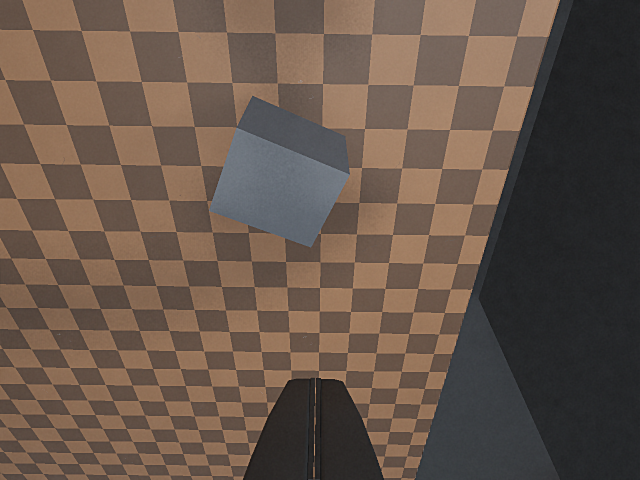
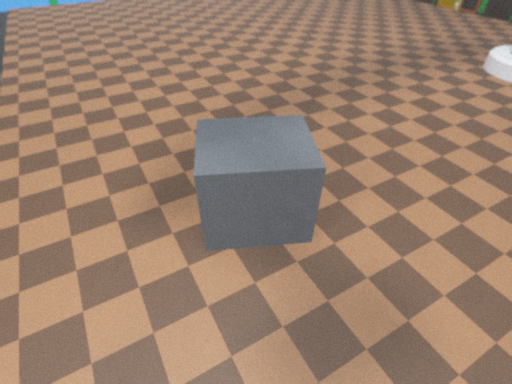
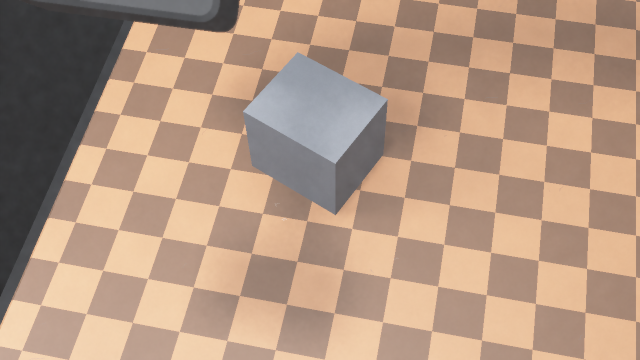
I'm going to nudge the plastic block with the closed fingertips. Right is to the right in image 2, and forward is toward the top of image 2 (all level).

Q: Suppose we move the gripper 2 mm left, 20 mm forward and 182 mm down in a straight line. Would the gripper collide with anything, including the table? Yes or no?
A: Yes
